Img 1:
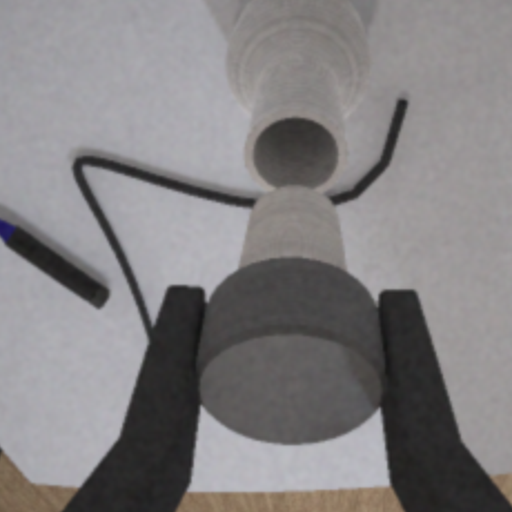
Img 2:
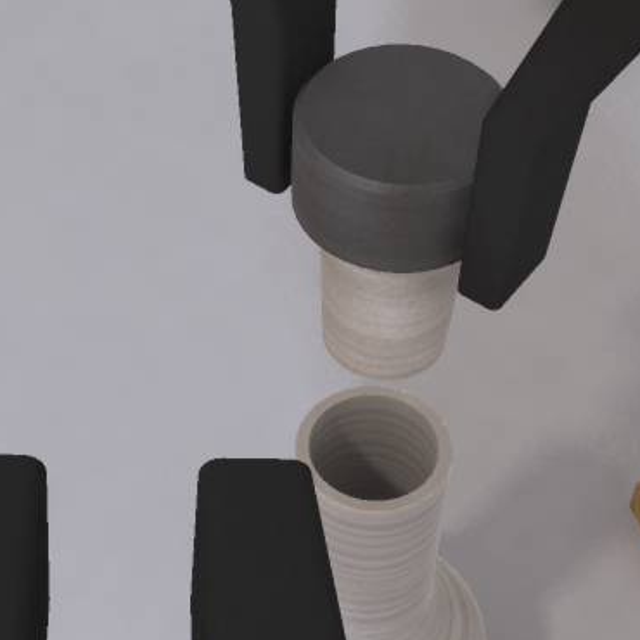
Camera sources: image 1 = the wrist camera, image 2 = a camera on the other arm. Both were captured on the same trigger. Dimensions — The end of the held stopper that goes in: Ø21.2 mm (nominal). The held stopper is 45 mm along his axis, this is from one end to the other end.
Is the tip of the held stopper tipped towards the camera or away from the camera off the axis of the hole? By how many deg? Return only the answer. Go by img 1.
1° away

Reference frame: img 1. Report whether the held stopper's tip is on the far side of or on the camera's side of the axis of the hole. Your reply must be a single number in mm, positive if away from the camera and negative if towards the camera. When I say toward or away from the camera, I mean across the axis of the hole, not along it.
-0.1

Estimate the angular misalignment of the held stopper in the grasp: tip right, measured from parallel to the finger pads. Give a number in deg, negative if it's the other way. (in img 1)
0
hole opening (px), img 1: (295,156)
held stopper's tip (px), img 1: (294,224)
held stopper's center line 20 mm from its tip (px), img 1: (292,287)
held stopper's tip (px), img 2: (384,332)
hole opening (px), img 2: (373,446)
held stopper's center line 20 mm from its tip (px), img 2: (392,242)
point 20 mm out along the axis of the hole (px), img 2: (380,373)
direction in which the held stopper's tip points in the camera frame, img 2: [0.01, 0.62, 0.79]
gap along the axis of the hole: 30.0 mm
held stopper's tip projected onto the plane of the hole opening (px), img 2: (373,446)
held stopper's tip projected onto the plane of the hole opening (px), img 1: (295,156)
